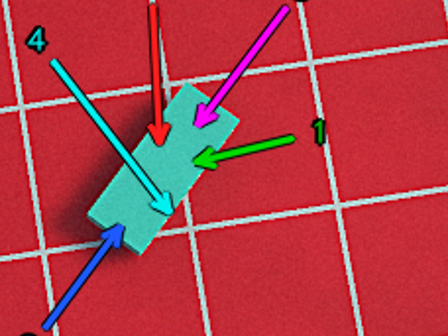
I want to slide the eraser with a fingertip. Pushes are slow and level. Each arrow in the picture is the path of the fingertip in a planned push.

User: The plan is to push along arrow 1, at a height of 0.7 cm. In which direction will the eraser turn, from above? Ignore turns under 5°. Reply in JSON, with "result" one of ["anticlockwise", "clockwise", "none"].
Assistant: {"result": "anticlockwise"}
